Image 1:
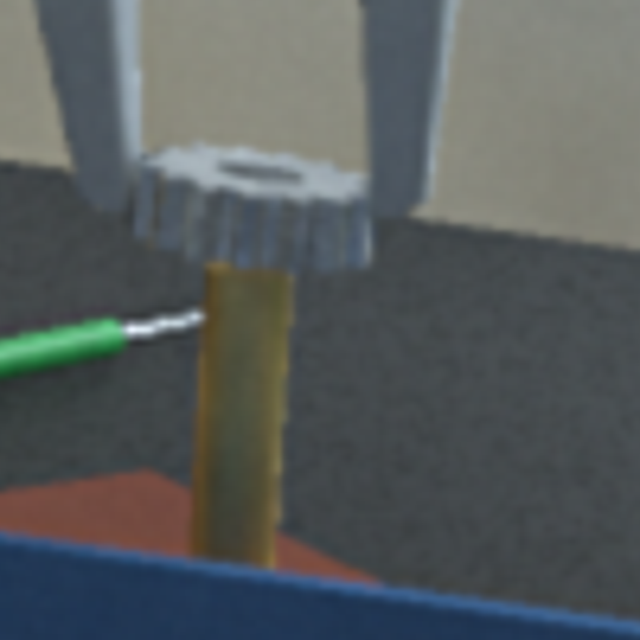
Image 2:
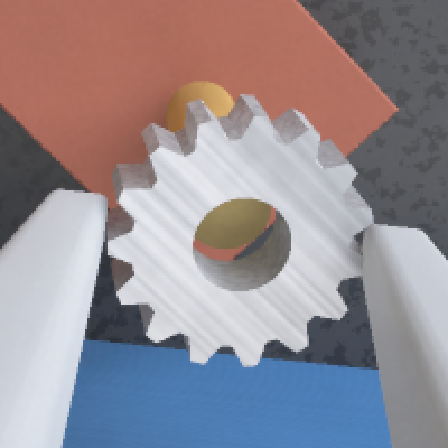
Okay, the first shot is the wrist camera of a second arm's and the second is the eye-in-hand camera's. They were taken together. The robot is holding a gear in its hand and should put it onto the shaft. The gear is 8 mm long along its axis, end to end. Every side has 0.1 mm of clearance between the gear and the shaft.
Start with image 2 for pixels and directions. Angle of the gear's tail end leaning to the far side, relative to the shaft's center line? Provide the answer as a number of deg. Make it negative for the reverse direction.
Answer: 3
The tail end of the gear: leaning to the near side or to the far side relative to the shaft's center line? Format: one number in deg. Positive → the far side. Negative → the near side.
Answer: 3
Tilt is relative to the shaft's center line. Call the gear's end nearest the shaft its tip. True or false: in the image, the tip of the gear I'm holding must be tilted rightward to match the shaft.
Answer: True
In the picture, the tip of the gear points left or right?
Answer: left
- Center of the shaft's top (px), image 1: [249, 268]
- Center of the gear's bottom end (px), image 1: [250, 242]
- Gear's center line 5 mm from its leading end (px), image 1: [256, 197]
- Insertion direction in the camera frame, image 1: [-0.07, 0.98, 0.19]
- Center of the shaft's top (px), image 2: [226, 206]
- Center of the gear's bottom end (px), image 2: [228, 216]
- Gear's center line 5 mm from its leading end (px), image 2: [237, 234]
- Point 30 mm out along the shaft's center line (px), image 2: [258, 322]
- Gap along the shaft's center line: 3 mm
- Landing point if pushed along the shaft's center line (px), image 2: [226, 207]
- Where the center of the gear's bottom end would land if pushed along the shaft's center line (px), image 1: [249, 268]
